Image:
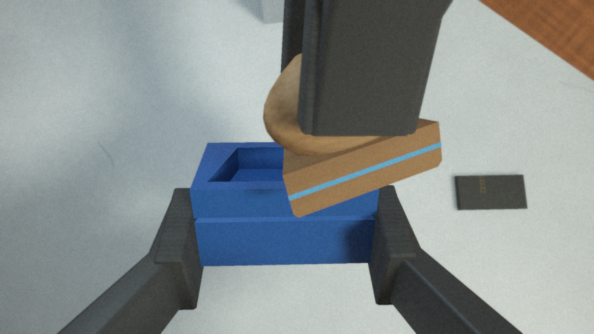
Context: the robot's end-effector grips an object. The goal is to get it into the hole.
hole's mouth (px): (284,162)
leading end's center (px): (355,177)
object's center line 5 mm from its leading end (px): (351,157)
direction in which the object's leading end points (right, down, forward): [0.23, 0.88, 0.42]
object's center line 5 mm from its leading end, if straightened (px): (357,157)
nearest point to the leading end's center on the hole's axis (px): (284,147)
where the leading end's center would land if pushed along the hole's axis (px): (354,194)

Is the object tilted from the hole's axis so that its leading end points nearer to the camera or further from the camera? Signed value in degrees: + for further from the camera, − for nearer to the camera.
-3

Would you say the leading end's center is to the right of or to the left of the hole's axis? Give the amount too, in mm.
right, 16.5 mm

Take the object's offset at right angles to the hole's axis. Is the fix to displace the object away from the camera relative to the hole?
Yes

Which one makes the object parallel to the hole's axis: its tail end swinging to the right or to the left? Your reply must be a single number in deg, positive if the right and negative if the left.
14

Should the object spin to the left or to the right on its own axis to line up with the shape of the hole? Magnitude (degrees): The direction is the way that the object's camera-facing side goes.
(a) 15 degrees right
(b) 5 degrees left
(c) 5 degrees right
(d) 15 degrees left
d
